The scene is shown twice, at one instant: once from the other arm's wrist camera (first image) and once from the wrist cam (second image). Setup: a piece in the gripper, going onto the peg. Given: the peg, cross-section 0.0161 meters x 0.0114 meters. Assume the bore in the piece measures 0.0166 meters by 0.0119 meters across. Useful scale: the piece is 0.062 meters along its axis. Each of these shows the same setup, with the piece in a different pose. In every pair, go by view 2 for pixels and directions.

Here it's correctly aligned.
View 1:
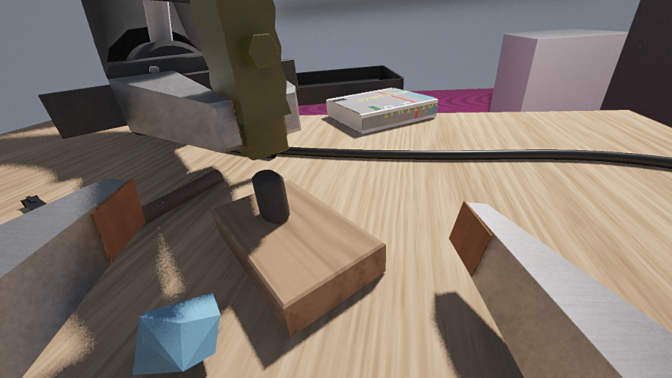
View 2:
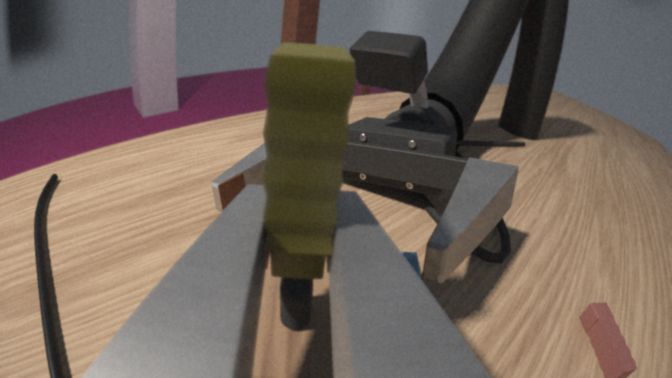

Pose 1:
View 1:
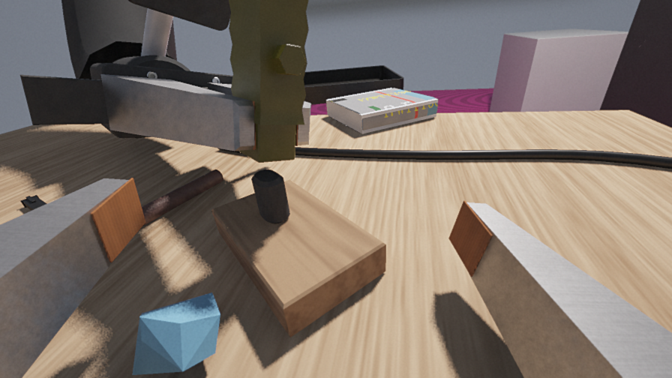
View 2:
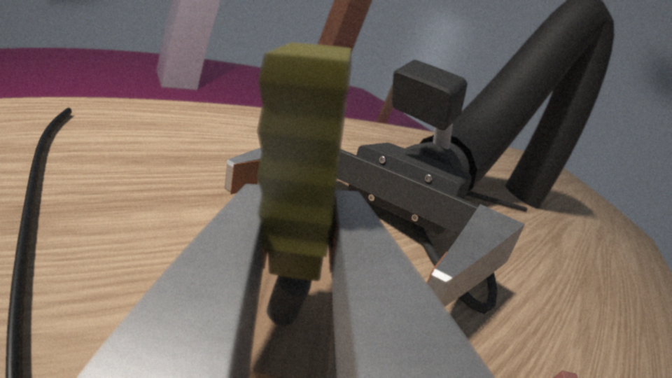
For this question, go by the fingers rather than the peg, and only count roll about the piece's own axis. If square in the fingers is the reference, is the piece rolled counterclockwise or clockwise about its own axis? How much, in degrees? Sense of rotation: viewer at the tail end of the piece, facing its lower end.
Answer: 7° clockwise

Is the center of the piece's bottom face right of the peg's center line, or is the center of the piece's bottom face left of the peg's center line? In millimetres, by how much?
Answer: 2 mm left

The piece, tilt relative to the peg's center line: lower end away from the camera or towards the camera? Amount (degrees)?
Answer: 5° away
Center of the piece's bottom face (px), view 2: [298, 255]

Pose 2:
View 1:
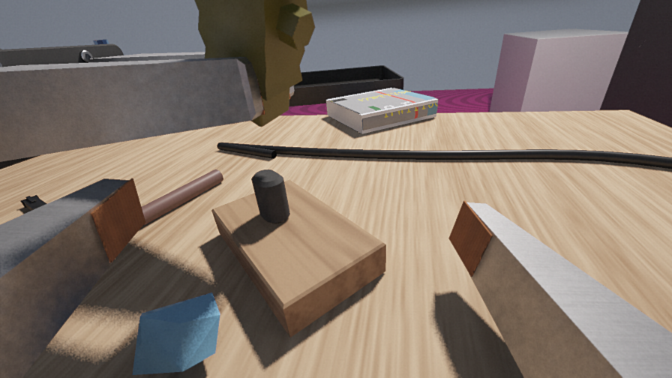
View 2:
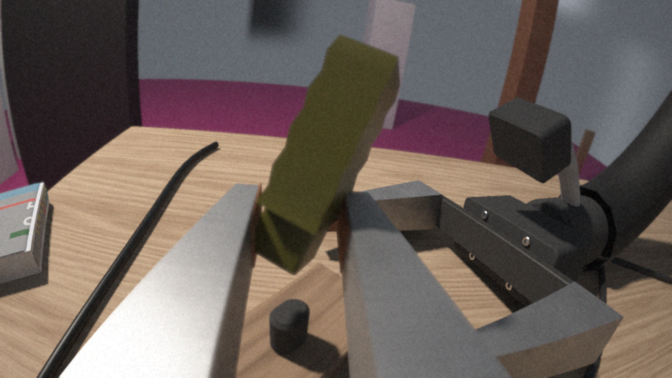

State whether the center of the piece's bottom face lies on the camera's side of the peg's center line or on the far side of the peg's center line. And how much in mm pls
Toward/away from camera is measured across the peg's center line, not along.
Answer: 0 mm

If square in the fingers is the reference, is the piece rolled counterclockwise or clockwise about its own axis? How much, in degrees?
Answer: 19° clockwise

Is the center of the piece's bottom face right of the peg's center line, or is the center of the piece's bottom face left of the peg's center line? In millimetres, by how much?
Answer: 3 mm left

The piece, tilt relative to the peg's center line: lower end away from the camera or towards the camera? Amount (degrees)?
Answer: 19° towards
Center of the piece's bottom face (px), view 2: [283, 253]

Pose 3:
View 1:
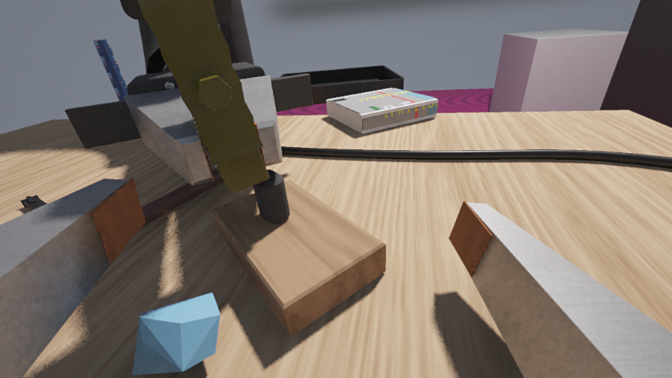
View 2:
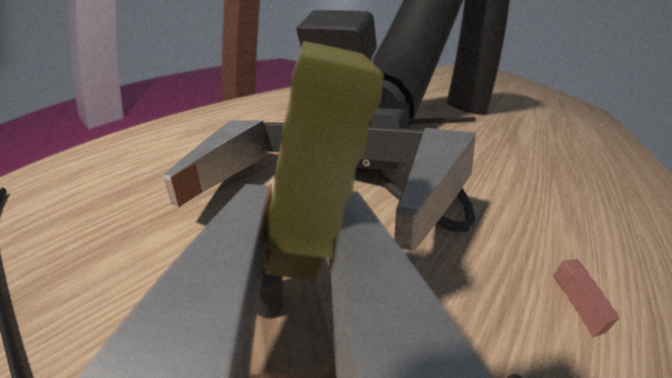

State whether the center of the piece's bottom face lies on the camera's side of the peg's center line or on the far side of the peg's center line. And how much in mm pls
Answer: 1 mm to the far side

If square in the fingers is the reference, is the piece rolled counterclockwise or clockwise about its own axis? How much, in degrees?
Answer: 1° counterclockwise

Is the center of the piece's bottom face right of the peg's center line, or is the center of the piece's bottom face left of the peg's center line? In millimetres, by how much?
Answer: 9 mm right

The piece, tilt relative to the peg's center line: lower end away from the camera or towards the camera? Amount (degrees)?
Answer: 2° away
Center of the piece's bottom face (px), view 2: [292, 254]

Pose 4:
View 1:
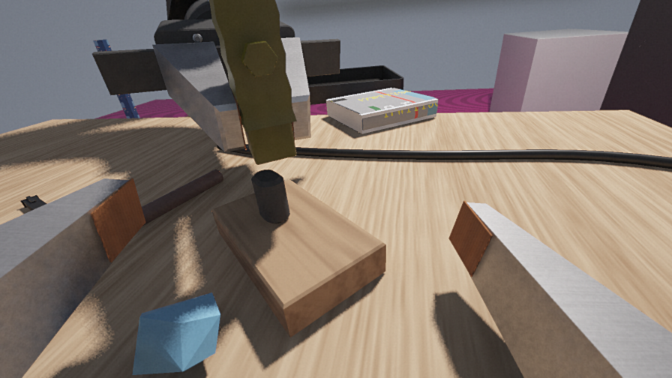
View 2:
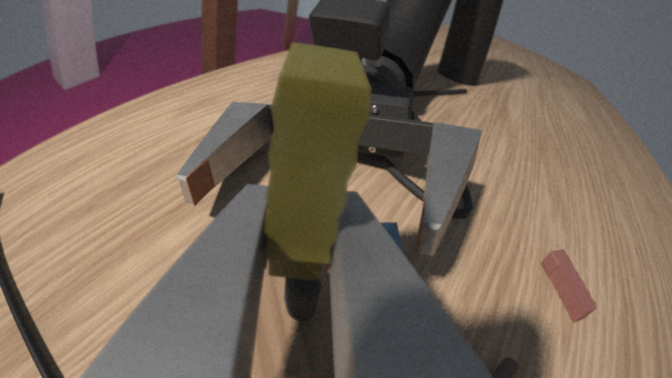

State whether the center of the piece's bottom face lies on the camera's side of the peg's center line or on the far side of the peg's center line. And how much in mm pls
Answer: 2 mm to the far side

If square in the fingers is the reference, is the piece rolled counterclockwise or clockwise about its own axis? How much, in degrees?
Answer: 0°

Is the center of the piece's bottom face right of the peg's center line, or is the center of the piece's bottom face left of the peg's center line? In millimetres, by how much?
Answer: 4 mm left

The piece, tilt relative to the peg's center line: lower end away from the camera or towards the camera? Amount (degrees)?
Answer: 1° towards
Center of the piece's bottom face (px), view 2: [294, 253]
